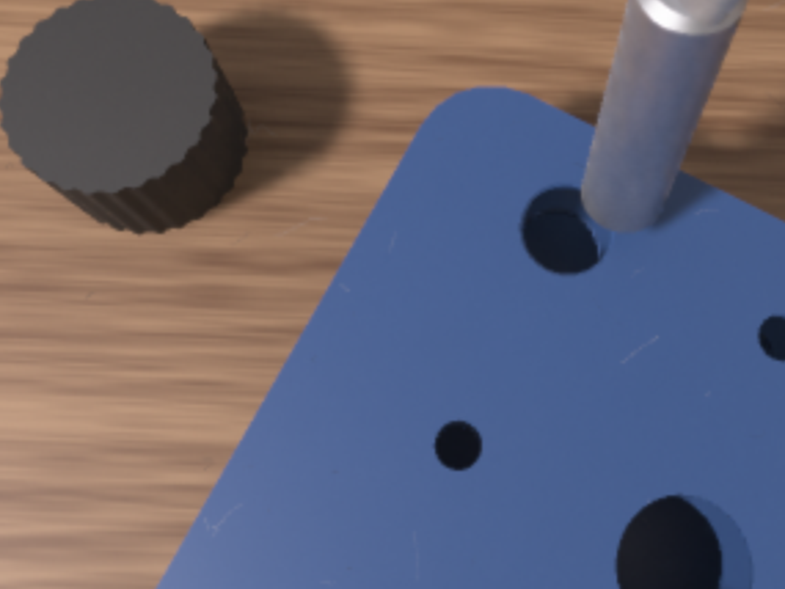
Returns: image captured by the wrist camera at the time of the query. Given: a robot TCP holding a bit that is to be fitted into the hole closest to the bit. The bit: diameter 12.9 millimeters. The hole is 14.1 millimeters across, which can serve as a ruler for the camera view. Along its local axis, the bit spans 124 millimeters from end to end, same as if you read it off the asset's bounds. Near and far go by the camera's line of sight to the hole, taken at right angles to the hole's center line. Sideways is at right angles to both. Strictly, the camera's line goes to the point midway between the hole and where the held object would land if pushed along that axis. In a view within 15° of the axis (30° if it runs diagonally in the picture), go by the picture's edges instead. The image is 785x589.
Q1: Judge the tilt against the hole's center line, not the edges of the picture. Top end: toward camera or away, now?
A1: away
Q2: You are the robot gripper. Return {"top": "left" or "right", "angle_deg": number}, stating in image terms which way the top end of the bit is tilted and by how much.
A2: {"top": "left", "angle_deg": 5}
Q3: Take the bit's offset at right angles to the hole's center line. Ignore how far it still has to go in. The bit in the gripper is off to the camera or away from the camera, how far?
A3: Away from the camera, 7.6 mm.
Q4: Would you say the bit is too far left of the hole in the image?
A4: No
